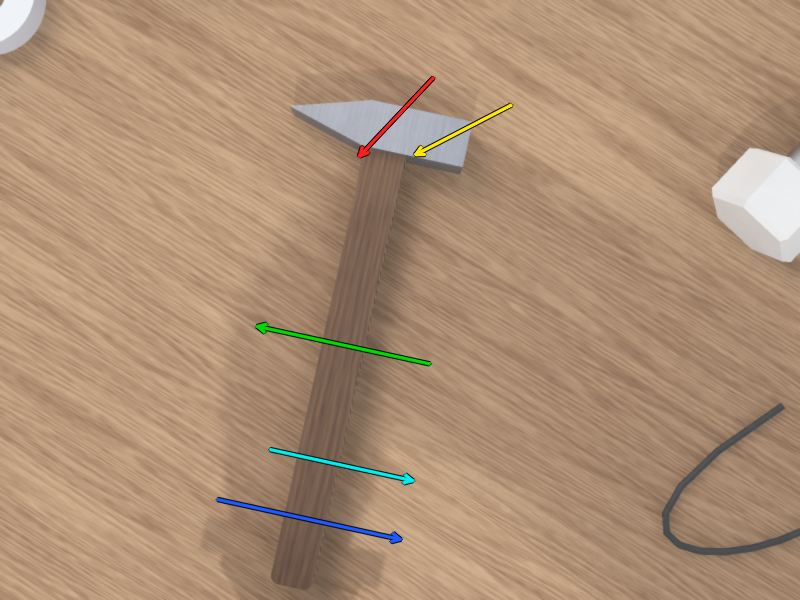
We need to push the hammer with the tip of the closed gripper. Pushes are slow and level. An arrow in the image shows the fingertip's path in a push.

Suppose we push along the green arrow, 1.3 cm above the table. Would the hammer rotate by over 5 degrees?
Yes
